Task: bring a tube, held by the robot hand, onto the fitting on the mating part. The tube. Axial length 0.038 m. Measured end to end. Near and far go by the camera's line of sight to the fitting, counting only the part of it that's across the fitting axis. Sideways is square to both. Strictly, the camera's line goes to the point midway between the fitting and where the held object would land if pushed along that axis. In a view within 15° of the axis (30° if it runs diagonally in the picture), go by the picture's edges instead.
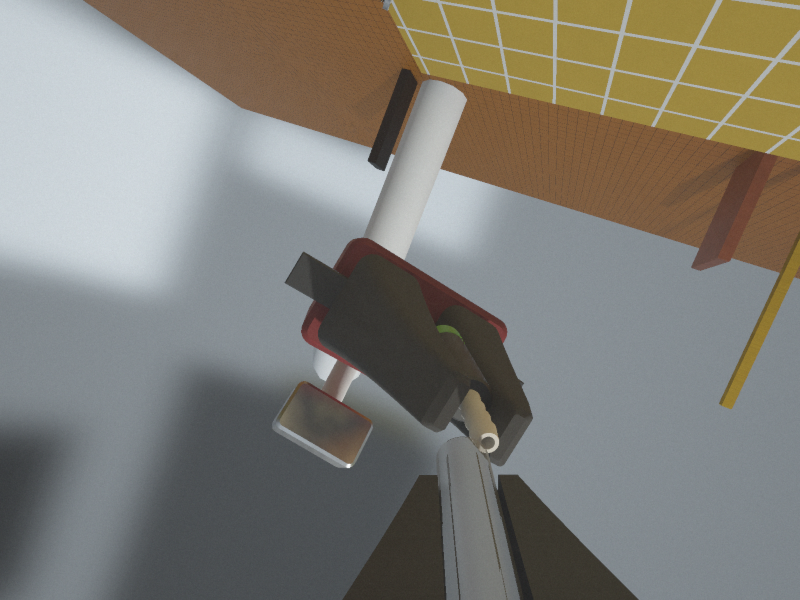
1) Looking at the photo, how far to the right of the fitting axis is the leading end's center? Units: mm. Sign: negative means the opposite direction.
-6
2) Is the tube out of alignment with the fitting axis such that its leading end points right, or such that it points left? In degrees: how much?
right, 6°
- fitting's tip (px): (487, 443)
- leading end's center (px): (462, 458)
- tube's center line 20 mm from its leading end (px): (474, 538)
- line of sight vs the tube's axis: 35°
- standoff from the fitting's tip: 2 mm
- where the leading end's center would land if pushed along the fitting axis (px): (460, 454)
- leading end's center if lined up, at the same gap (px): (489, 447)
